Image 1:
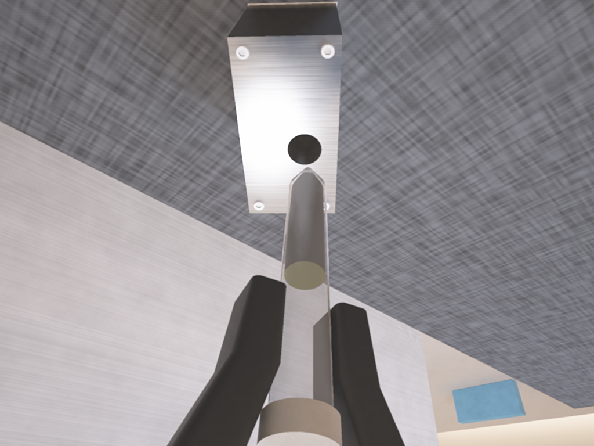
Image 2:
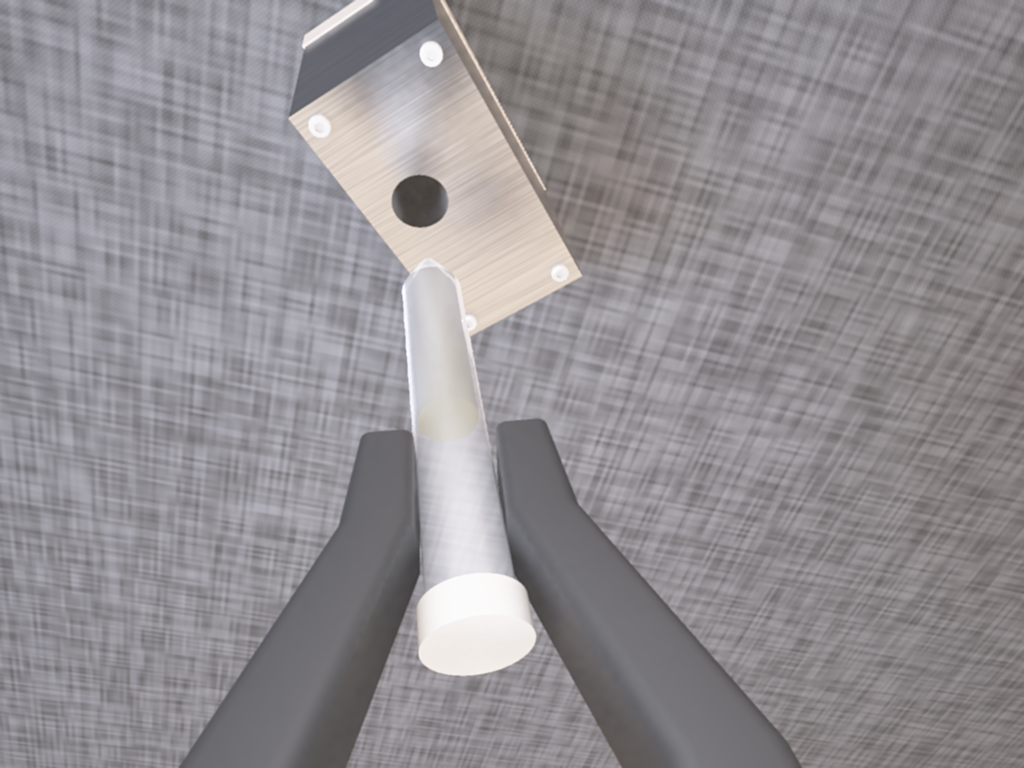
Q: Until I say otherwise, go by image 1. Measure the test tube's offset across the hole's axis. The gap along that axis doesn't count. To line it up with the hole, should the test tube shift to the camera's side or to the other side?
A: the other side
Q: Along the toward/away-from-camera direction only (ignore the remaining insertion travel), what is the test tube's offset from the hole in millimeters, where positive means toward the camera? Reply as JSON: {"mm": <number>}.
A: {"mm": 4}
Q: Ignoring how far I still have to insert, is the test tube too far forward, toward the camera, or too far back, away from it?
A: It's too far forward.
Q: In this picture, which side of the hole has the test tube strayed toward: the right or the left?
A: It has strayed toward the right.
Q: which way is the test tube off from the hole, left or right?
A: right
